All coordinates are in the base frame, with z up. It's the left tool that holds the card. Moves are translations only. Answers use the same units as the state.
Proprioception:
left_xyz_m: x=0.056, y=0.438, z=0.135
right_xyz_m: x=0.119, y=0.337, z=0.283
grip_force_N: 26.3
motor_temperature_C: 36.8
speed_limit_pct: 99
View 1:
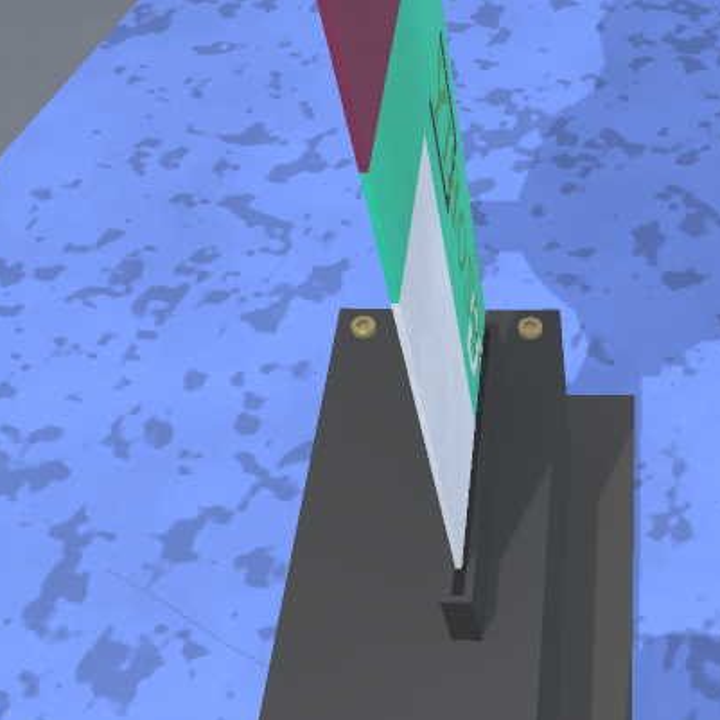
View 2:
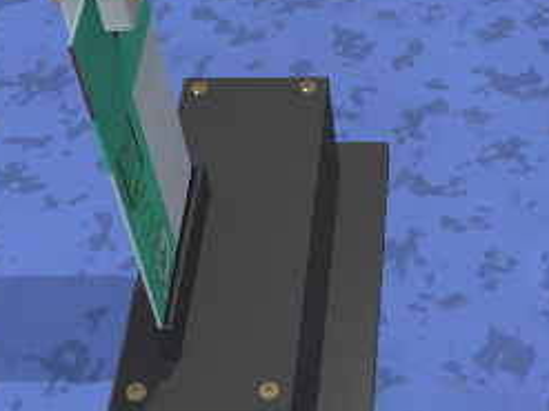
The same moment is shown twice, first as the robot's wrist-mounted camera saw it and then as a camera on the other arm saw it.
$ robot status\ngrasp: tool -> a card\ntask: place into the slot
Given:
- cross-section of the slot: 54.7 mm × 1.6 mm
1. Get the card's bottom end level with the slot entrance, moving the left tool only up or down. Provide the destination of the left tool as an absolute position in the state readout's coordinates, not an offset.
x=0.056, y=0.438, z=0.133
